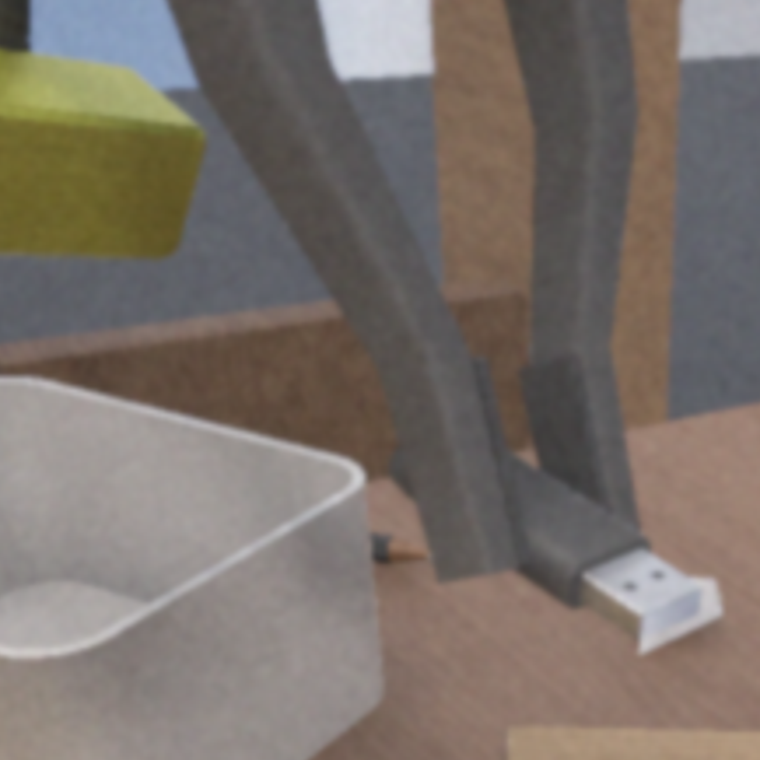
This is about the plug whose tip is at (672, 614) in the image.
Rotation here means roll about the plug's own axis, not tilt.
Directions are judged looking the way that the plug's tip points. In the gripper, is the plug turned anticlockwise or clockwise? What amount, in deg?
Clockwise, 13°
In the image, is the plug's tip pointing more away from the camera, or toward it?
Toward
